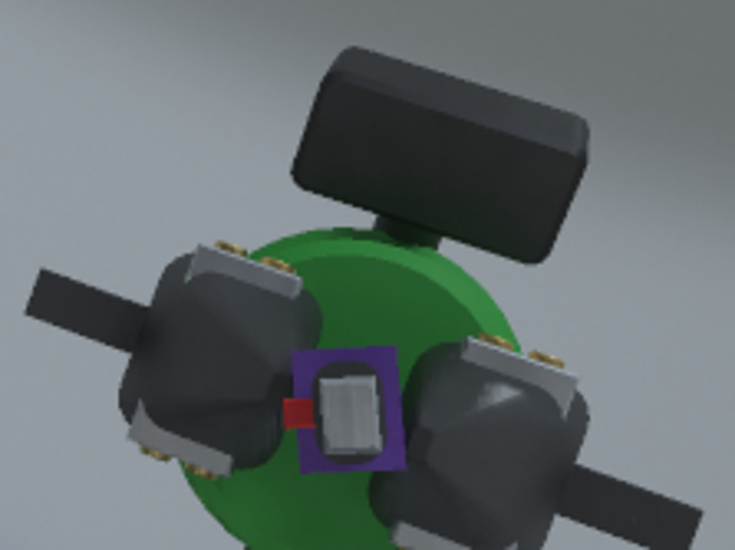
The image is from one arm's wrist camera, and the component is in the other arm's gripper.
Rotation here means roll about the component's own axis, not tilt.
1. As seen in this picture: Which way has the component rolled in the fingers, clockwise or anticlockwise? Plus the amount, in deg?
24° anticlockwise
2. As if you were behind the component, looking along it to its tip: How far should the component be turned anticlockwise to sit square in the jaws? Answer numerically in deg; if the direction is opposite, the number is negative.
+24
